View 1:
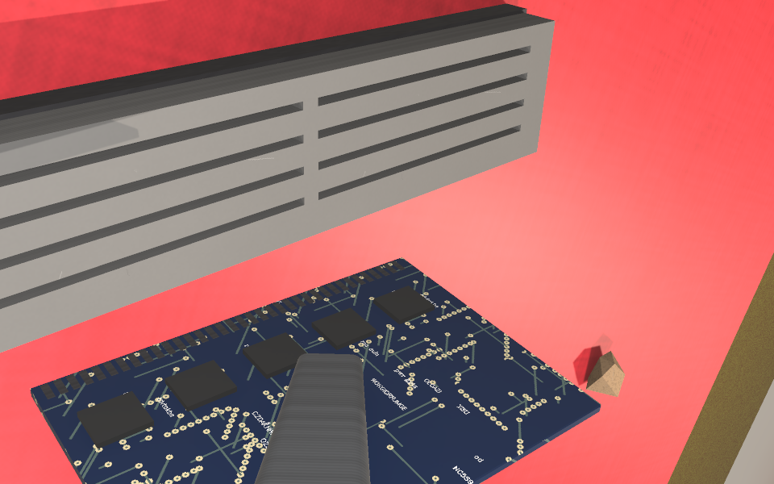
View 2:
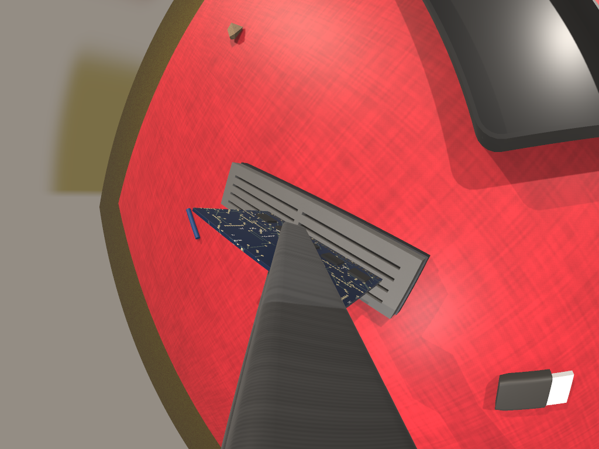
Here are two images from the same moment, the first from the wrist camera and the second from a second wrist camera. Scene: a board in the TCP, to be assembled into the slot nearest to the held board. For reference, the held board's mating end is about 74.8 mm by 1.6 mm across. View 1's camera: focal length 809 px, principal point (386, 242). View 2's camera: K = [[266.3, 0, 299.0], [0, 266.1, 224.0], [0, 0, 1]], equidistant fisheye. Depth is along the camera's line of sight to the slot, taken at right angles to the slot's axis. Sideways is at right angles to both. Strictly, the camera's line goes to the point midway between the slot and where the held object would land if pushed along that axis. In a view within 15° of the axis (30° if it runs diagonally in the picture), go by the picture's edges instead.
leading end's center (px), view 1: (242, 316)
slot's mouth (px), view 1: (158, 250)
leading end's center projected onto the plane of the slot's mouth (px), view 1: (158, 250)
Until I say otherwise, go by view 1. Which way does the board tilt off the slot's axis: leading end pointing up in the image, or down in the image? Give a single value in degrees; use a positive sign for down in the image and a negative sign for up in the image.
-5
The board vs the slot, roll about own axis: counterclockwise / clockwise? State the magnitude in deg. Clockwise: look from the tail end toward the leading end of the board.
1° clockwise
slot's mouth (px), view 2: (346, 238)
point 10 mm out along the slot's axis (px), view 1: (183, 270)
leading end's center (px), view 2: (319, 243)
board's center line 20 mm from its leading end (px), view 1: (303, 378)
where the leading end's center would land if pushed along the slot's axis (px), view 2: (346, 238)
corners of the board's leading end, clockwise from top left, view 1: (39, 384), (395, 258), (394, 265), (41, 391)
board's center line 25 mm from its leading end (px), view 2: (291, 246)
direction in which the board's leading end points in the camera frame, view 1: [-0.62, -0.45, 0.64]
